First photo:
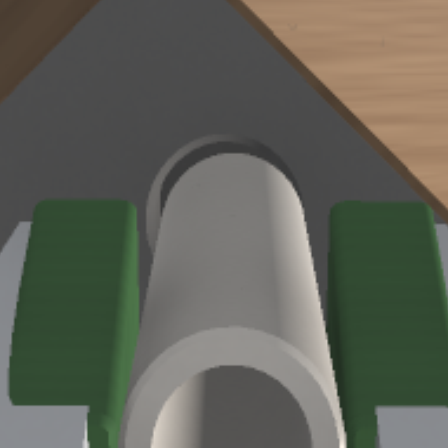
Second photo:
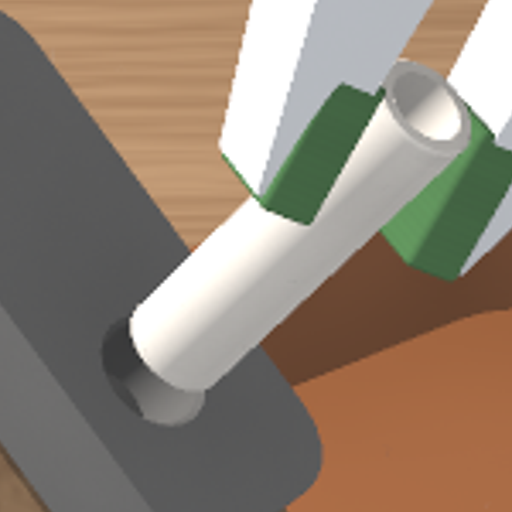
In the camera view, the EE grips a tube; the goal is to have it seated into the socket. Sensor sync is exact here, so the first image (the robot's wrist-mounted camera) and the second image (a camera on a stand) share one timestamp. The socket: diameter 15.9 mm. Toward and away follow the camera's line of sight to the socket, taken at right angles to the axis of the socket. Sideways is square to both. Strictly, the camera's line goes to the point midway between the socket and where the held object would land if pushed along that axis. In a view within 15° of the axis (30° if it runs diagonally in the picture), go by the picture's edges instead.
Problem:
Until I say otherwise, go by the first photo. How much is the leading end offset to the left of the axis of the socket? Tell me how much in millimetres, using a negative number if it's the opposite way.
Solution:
-0.9

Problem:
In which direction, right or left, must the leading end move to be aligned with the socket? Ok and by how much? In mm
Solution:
0.9 mm left

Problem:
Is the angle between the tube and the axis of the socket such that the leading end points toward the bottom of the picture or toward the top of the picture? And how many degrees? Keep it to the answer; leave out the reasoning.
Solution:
5 degrees up
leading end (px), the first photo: [233, 228]
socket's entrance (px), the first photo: [225, 218]
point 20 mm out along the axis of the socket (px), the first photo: [224, 249]
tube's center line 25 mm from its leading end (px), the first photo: [232, 300]
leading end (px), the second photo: [176, 345]
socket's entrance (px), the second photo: [153, 370]
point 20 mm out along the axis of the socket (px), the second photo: [234, 303]
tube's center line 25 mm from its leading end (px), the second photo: [279, 246]
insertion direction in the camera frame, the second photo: [-0.44, 0.37, 0.82]
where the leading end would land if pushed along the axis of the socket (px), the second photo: [148, 368]
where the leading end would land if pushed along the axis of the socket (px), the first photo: [233, 218]
